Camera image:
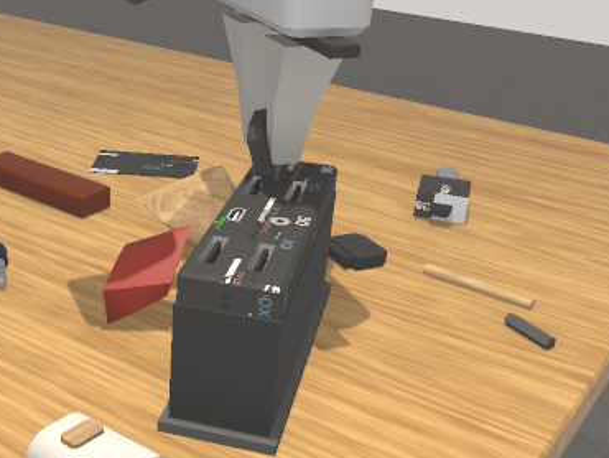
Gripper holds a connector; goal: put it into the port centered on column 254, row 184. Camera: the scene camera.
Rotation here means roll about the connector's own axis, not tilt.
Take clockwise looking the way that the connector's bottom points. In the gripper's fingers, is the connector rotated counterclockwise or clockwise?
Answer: Clockwise

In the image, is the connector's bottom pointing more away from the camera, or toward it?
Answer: Away

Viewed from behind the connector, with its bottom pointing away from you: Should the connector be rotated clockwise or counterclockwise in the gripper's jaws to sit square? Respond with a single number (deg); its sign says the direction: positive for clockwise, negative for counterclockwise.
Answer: -31

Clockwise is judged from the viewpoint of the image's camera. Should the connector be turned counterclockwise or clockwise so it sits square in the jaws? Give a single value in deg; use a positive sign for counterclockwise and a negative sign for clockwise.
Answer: 31
